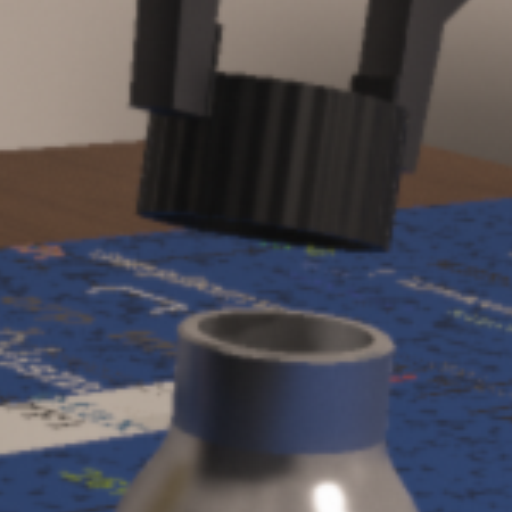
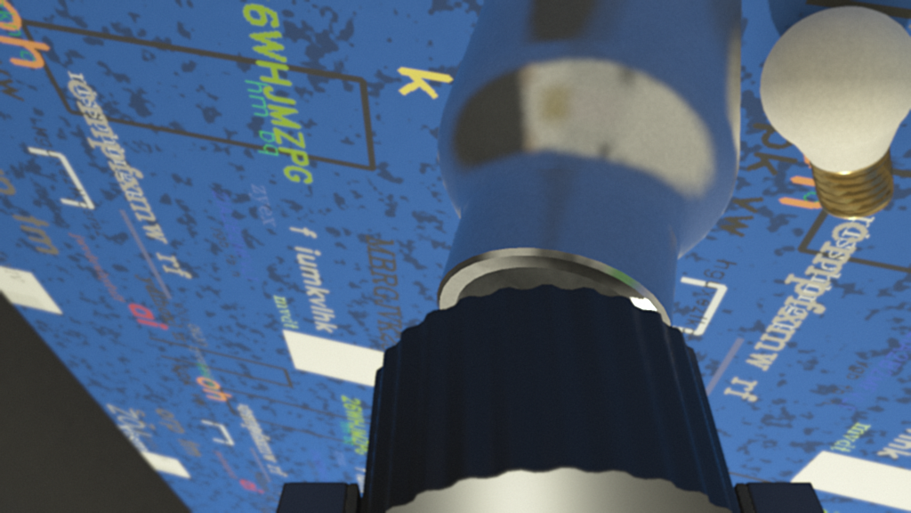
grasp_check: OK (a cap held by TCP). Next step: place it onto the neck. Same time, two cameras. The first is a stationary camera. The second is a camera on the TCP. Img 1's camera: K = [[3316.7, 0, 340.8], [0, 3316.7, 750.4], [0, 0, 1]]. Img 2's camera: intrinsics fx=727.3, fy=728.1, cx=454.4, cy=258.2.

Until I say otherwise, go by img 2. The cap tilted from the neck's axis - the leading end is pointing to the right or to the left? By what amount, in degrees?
13.2 degrees left
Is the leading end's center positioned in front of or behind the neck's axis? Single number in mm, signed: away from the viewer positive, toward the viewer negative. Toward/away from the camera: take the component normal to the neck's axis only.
-7
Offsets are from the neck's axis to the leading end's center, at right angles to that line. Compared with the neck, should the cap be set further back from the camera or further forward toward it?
Further back
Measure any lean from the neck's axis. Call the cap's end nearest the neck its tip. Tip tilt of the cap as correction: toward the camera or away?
As correction, the tip should be tilted 8.5° toward the camera.
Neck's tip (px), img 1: (286, 332)
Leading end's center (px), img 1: (262, 232)
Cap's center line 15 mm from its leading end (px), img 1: (276, 136)
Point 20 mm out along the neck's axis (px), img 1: (296, 205)
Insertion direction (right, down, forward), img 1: [-0.08, 0.94, 0.34]
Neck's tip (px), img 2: (548, 327)
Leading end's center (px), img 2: (534, 394)
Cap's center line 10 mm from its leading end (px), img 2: (540, 466)
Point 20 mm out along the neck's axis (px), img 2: (523, 456)
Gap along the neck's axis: 14 mm
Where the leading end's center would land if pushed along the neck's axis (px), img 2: (552, 301)
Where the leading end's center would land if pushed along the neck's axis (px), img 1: (255, 323)
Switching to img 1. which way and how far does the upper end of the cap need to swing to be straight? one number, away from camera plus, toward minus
-15.2°
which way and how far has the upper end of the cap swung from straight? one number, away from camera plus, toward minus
+15.2°
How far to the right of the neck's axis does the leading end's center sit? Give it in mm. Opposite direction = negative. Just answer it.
-5
